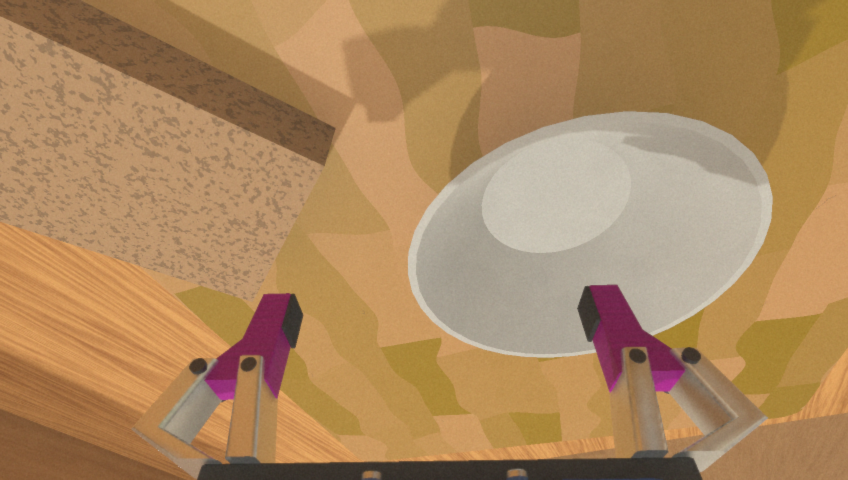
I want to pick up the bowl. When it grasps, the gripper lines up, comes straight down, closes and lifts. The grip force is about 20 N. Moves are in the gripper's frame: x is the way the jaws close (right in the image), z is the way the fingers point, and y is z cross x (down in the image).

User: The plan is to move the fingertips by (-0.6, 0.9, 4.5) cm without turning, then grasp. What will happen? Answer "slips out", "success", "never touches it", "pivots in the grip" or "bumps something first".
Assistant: pivots in the grip

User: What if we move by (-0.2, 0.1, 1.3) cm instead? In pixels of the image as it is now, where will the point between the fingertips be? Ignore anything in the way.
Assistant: (431, 274)

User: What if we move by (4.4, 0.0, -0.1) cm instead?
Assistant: (565, 299)

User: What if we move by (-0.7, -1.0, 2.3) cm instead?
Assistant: (417, 234)

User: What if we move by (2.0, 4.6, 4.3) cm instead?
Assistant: (478, 287)

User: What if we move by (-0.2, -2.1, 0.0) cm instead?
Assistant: (430, 258)

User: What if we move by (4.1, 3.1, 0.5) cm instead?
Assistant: (540, 335)

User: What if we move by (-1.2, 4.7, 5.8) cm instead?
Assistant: (414, 267)

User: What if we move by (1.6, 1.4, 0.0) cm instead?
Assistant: (482, 322)
